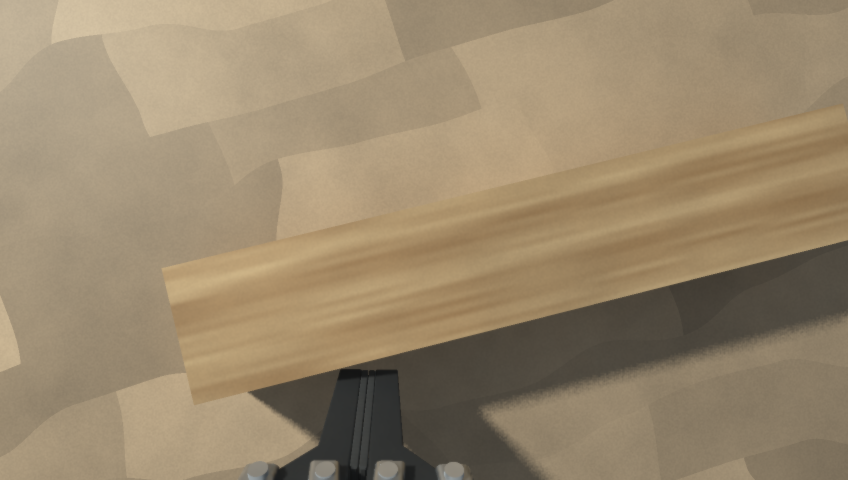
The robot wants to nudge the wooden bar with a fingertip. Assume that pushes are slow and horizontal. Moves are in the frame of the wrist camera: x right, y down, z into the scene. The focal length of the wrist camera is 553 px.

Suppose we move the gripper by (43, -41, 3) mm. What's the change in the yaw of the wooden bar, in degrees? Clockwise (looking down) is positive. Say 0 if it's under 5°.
15

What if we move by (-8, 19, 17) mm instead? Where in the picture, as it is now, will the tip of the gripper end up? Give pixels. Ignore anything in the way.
(350, 437)

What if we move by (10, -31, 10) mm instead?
(403, 289)
